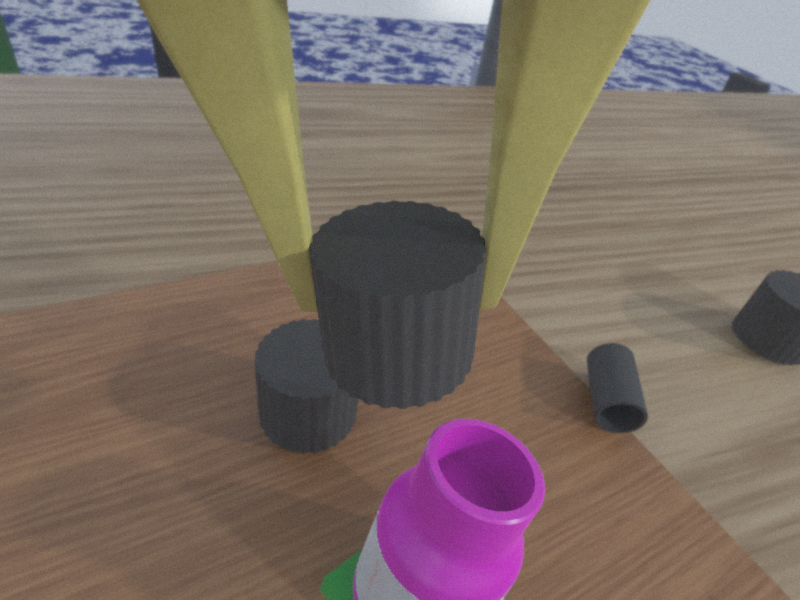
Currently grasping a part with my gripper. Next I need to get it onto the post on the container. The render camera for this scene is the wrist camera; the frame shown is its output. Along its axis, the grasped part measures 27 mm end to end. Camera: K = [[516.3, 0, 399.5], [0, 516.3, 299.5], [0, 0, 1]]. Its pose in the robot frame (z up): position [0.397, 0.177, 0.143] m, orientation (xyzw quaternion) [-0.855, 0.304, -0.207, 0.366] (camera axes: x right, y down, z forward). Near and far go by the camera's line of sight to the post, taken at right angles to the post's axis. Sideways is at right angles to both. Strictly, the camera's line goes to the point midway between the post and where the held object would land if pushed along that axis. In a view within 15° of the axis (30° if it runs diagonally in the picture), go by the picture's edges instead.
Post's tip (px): (486, 465)
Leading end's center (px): (398, 350)
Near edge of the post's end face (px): (473, 512)
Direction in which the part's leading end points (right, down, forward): [0.00, 0.78, 0.63]
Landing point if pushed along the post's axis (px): (387, 382)
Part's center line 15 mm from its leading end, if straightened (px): (417, 293)
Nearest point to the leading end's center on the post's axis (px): (503, 432)
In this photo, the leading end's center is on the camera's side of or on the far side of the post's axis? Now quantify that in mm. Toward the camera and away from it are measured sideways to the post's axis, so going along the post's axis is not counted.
10 mm to the far side
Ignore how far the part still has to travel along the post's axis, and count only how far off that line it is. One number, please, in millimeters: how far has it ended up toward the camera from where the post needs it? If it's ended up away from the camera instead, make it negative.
-10 mm
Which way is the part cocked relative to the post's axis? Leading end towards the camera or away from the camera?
Away
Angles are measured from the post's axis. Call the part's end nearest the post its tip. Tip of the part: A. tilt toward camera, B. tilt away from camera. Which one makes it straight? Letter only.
A
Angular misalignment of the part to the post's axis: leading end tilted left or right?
Right
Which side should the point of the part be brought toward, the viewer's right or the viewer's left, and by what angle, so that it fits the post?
The viewer's left, 12°
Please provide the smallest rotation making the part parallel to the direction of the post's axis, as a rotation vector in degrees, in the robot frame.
[7, 14, -1]
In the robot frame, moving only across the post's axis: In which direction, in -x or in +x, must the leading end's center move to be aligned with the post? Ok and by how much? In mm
2 mm +x
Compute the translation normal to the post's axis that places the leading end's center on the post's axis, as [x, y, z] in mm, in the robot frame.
[2.1, -27.7, -0.4]
